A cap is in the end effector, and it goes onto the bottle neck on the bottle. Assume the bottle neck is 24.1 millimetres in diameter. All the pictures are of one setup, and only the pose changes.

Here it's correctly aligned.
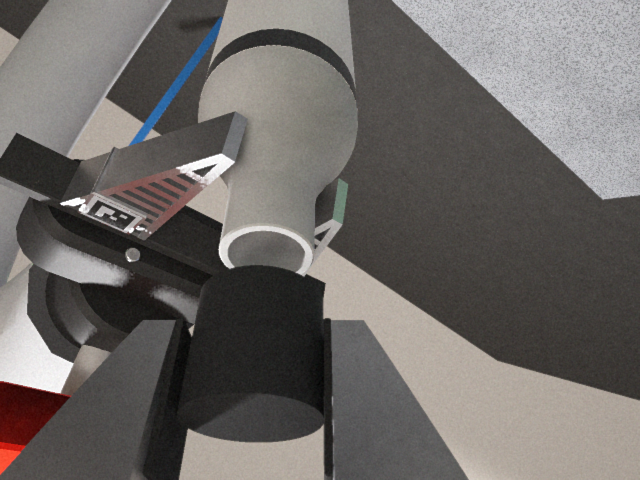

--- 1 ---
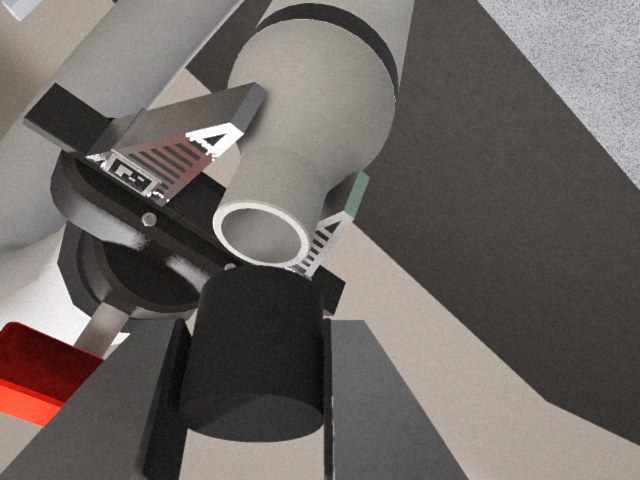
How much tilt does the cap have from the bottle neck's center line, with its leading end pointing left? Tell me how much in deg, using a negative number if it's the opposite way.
+11

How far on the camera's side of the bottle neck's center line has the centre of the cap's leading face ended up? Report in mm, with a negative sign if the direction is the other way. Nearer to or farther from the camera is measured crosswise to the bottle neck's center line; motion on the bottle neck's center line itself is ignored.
-7.3

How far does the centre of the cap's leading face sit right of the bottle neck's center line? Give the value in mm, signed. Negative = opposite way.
+5.3

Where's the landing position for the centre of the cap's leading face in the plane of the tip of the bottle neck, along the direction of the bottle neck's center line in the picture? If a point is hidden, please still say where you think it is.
(275, 261)

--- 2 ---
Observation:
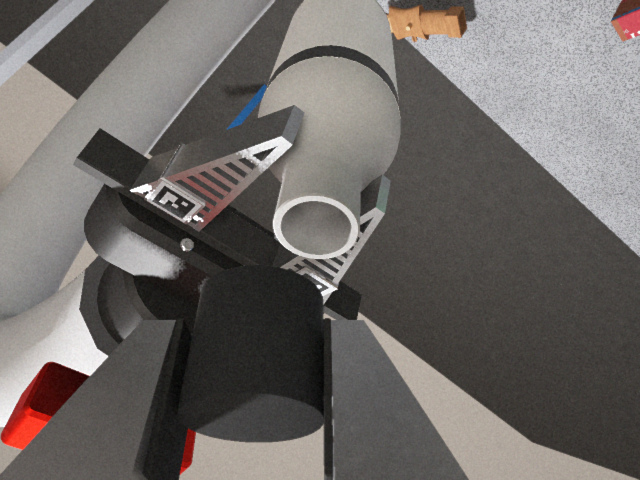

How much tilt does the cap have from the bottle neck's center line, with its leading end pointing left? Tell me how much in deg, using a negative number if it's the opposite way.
+6

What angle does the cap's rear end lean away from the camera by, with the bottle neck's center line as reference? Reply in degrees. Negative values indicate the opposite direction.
+7

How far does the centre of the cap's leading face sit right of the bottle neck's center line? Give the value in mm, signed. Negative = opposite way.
-10.3

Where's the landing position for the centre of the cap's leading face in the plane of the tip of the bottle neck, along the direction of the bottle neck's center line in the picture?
(278, 226)

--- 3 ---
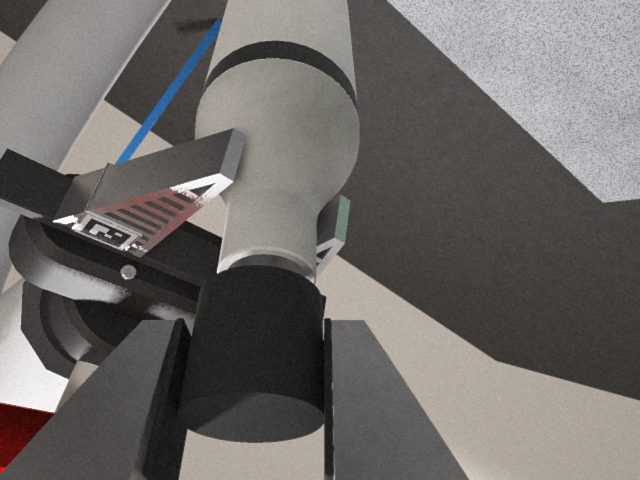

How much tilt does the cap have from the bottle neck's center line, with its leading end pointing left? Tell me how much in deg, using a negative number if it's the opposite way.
+1

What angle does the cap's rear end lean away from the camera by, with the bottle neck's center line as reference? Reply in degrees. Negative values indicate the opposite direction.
0

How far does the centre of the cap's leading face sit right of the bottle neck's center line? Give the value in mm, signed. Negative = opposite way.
-0.8

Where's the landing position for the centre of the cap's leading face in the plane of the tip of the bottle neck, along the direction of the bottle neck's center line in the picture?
(263, 279)

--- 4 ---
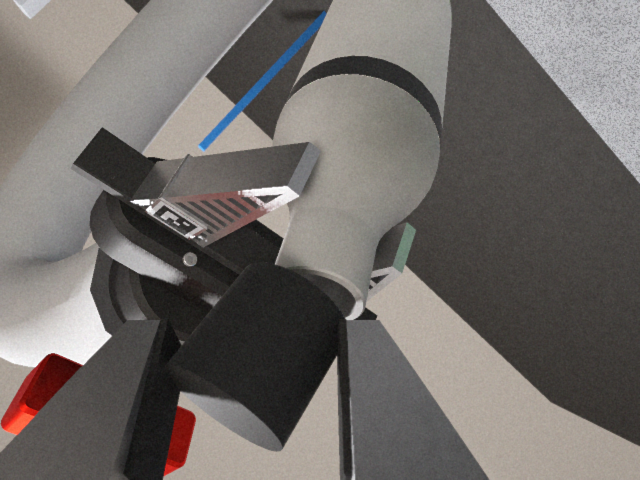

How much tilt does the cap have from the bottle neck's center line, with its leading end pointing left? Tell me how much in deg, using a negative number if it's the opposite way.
-17

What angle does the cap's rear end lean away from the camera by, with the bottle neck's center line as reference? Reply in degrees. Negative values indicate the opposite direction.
+3

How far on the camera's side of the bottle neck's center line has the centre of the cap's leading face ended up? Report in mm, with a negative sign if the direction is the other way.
+1.5

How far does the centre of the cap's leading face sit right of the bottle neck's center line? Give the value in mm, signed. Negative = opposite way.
-4.4

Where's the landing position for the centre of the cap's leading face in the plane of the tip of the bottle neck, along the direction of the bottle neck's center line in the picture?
(298, 290)

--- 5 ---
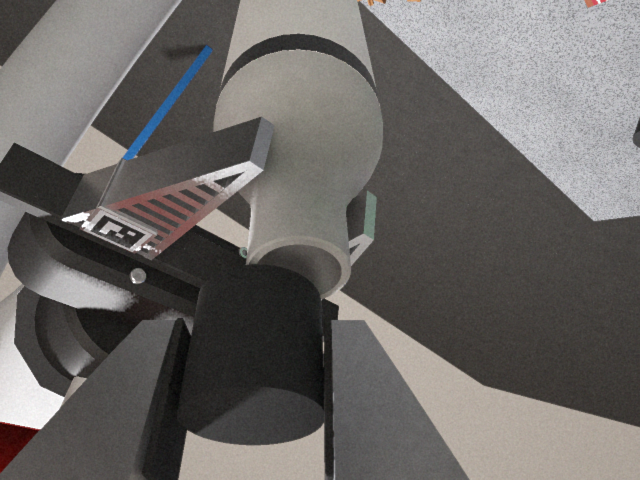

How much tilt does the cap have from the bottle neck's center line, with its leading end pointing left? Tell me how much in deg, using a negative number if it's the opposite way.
0

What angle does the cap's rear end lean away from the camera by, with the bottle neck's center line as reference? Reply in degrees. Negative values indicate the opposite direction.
0

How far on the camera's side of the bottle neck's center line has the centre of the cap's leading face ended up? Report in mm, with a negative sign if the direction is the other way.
-7.9

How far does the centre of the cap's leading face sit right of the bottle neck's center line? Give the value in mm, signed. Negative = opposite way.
-8.5

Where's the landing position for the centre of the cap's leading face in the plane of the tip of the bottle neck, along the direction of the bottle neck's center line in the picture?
(261, 293)

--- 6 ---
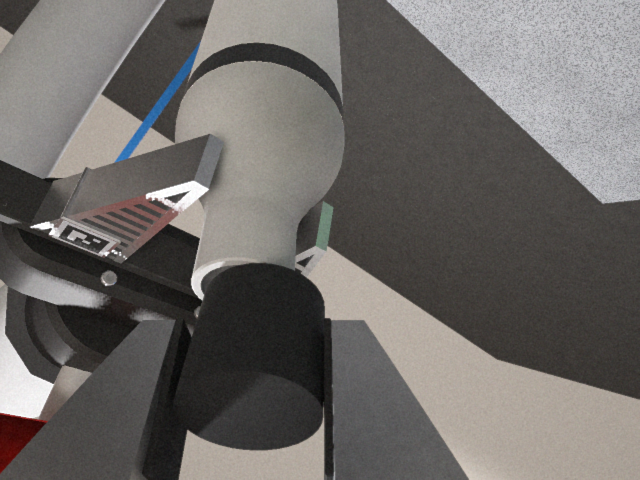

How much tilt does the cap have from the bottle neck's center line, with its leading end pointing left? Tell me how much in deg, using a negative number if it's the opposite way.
-3

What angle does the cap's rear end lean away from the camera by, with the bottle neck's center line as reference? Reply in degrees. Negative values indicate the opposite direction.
-11

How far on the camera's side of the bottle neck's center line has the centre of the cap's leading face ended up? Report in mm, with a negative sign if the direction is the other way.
-2.0

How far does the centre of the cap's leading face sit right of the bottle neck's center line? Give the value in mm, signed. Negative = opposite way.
+5.5

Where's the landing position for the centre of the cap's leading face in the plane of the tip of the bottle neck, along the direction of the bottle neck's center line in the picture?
(265, 296)

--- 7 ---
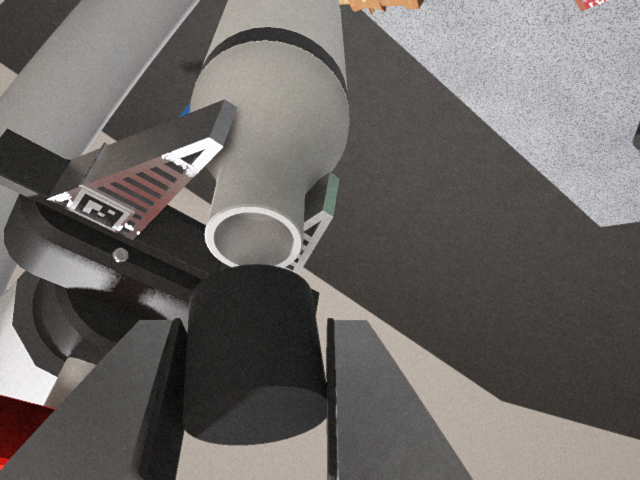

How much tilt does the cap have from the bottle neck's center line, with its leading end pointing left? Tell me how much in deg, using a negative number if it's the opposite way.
+8

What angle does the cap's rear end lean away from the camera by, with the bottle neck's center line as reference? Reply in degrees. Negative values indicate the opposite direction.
+1

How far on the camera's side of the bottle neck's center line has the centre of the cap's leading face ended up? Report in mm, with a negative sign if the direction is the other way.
-6.0

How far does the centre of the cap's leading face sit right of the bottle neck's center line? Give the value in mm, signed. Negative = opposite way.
+1.4

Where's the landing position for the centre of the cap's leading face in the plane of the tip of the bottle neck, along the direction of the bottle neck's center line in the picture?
(257, 259)
